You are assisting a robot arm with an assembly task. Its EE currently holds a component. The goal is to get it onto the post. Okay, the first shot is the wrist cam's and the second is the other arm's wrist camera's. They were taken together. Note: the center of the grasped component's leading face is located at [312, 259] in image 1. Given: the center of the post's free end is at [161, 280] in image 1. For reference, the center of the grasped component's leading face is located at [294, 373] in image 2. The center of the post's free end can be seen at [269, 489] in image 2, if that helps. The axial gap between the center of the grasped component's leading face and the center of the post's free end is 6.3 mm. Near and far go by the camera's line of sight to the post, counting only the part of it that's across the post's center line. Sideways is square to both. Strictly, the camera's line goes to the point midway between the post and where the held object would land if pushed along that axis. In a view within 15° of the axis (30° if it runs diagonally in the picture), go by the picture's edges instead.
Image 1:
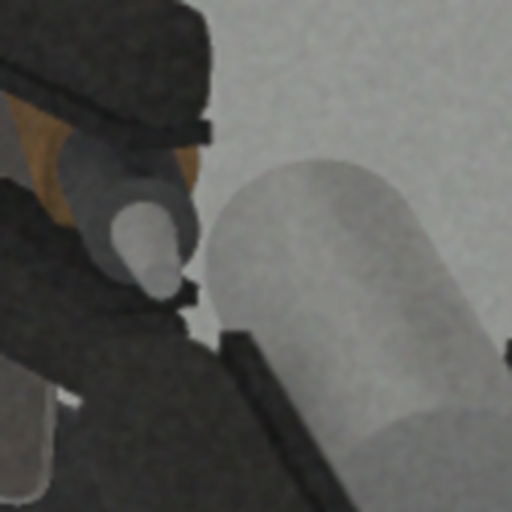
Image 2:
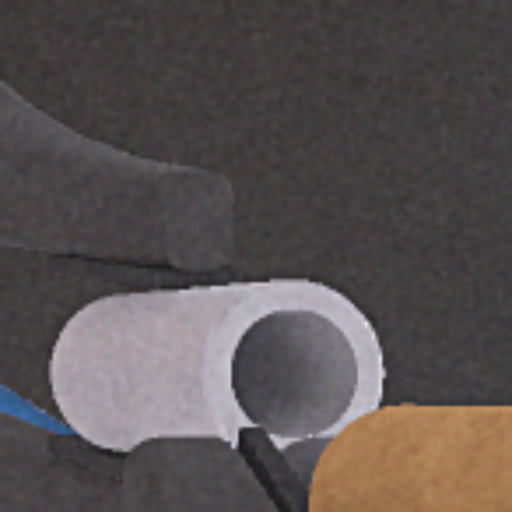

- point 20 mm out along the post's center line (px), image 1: [210, 404]
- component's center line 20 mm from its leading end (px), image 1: [381, 395]
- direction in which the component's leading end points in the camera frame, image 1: [0.08, -0.33, 0.94]
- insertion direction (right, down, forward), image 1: [0.08, -0.30, 0.95]
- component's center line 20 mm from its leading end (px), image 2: [194, 373]
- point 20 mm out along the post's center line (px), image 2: [176, 479]
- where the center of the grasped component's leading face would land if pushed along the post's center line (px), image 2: [327, 372]
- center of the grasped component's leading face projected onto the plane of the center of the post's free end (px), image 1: [293, 224]
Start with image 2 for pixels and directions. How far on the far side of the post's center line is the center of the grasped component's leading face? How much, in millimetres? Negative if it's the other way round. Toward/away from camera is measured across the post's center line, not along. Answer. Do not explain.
3
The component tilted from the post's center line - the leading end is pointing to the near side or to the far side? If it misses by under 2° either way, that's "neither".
neither
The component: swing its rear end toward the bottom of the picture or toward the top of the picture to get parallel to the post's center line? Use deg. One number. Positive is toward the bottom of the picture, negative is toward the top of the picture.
0
